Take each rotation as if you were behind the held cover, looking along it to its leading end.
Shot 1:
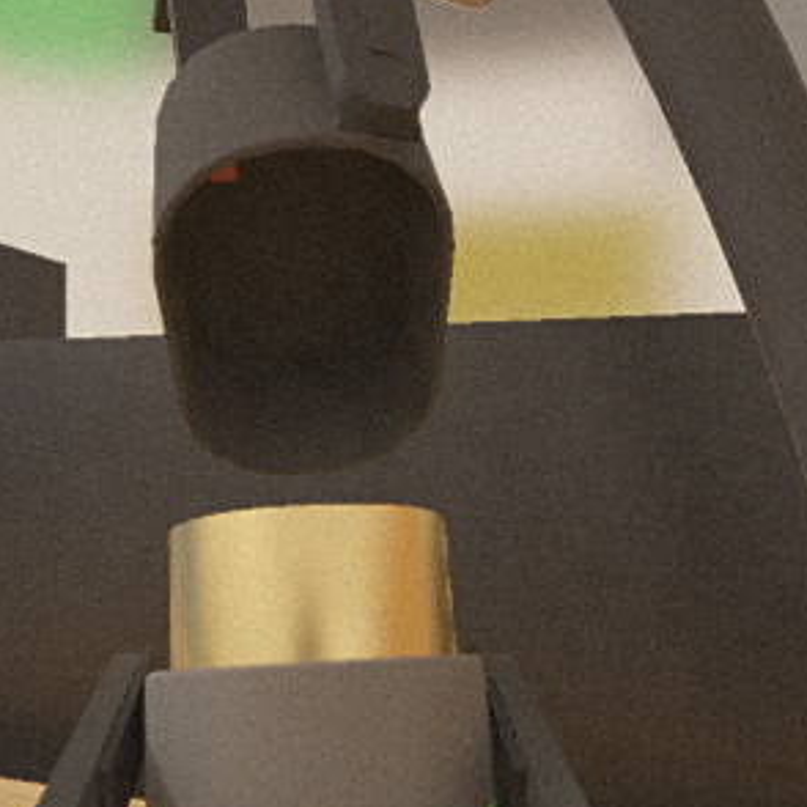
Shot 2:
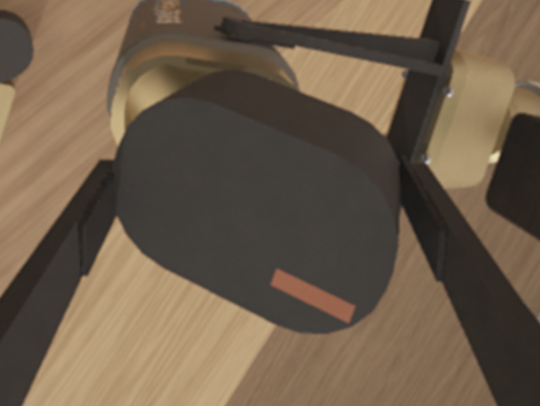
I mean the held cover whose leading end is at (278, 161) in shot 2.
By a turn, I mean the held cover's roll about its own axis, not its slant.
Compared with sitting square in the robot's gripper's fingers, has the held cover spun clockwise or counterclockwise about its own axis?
clockwise

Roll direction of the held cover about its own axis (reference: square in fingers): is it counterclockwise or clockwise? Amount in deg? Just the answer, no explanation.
17 degrees clockwise
